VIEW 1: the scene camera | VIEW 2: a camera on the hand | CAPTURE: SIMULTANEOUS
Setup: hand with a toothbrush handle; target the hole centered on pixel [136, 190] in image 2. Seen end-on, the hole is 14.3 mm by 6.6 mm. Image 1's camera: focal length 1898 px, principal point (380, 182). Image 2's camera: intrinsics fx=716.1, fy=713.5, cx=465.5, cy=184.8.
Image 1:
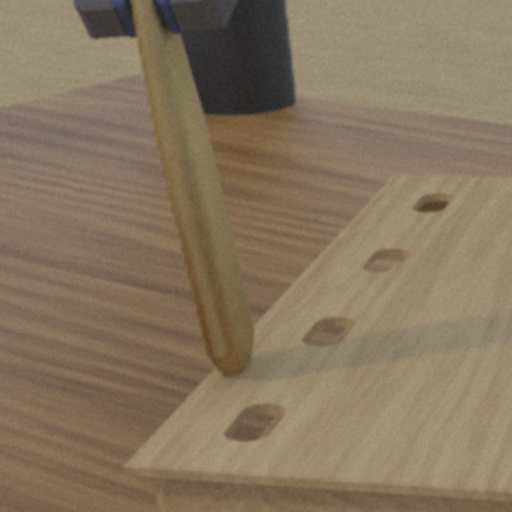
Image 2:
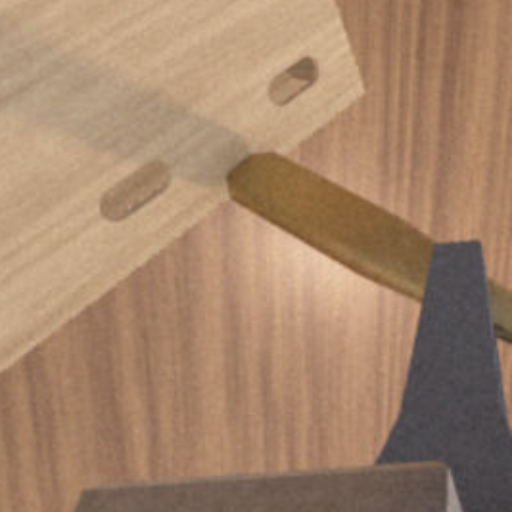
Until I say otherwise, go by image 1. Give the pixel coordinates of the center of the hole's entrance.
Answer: (328, 331)
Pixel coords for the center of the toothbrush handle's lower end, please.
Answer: (237, 367)
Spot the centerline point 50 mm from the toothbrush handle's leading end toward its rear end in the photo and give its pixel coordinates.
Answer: (160, 46)
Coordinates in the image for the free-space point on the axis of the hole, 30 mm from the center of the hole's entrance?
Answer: (320, 148)
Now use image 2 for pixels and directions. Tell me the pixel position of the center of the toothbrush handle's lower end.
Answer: (241, 168)
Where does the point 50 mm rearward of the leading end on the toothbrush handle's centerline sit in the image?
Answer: (437, 278)
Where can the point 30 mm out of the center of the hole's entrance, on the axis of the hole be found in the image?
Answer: (238, 238)
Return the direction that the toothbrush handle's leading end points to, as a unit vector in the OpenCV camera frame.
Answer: [-0.80, -0.38, 0.46]
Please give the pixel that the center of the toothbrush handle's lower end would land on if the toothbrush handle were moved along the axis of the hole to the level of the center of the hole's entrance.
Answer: (240, 168)
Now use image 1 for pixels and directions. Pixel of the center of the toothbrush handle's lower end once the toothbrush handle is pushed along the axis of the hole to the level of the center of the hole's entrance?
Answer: (237, 370)
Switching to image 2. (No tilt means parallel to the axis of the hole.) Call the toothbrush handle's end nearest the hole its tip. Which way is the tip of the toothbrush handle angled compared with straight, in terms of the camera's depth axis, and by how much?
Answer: Toward the camera, 8.4°
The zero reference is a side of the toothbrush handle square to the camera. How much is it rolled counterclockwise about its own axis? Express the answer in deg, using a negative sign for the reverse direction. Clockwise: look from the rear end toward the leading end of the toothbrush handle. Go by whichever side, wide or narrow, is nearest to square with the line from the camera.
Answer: -25.6
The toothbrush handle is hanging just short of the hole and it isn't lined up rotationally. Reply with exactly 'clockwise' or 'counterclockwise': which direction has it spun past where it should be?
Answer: counterclockwise
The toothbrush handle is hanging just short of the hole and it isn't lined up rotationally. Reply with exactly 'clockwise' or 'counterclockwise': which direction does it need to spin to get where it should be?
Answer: clockwise
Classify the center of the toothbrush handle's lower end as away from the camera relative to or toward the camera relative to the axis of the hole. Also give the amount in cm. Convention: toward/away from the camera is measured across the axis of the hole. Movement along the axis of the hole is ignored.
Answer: Away, 1.83 cm
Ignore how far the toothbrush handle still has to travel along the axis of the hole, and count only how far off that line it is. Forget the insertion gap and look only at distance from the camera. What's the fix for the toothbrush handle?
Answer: Move it toward the camera.
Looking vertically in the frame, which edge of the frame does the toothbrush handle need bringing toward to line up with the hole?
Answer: The bottom edge
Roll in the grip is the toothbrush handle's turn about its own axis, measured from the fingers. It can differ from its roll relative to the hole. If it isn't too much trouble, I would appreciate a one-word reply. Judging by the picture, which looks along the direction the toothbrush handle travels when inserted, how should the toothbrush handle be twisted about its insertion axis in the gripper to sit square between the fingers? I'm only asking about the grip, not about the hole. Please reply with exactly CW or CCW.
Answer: CW
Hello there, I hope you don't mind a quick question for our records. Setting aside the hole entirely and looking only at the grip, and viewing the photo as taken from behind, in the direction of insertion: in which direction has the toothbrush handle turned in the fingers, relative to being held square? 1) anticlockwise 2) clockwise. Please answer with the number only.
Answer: 1
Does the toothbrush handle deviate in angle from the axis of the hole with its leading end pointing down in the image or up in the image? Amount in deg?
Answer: Up, 6.0°
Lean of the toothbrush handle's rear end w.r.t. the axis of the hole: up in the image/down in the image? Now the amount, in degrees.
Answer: Down, 6.0°
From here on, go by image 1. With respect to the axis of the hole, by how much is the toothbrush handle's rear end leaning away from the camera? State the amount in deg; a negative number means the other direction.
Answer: 3.5
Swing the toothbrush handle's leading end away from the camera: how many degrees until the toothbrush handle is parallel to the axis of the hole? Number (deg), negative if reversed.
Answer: 3.5
